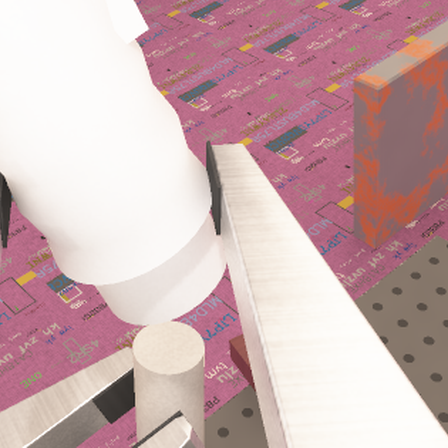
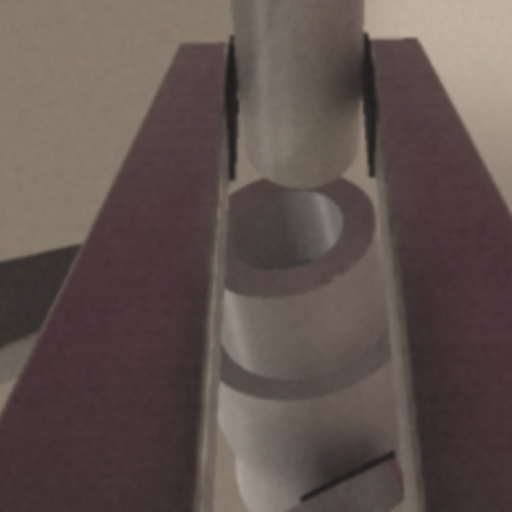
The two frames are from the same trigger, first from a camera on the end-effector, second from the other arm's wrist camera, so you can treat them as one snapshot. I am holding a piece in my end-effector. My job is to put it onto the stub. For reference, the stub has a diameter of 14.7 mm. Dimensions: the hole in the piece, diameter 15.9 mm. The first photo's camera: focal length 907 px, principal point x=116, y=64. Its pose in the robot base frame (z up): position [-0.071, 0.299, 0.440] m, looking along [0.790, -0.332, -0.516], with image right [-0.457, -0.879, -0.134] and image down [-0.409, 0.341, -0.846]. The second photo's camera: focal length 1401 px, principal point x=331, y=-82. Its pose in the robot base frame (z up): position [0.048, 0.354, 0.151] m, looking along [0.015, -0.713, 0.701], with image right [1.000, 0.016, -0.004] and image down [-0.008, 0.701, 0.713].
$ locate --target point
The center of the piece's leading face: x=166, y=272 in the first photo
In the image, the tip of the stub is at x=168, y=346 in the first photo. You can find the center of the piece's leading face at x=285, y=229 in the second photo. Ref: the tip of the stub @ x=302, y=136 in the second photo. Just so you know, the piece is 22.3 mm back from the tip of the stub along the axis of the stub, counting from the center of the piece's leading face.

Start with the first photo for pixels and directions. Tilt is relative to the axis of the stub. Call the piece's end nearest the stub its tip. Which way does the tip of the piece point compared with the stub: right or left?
Right
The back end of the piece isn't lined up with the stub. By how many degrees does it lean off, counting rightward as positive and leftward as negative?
-24°
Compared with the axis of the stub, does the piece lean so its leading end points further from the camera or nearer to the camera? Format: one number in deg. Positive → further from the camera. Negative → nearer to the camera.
+2
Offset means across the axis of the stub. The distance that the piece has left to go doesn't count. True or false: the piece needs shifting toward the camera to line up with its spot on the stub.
False
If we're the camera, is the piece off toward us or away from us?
toward us
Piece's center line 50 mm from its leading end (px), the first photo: x=41, y=68
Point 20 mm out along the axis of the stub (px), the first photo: x=166, y=271
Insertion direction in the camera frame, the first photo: [0.04, 0.88, 0.47]
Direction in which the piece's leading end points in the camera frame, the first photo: [0.44, 0.78, 0.44]
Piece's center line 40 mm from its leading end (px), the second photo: x=335, y=430
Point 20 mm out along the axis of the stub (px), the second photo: x=304, y=211
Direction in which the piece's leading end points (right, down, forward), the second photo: [-0.17, -0.86, -0.48]
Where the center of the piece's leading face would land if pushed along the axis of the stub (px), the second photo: x=281, y=146
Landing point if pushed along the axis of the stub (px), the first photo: x=168, y=357
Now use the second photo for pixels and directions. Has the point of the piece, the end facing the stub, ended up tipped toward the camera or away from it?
Away from it
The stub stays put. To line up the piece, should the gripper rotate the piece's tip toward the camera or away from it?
Rotate the tip 22° toward the camera.
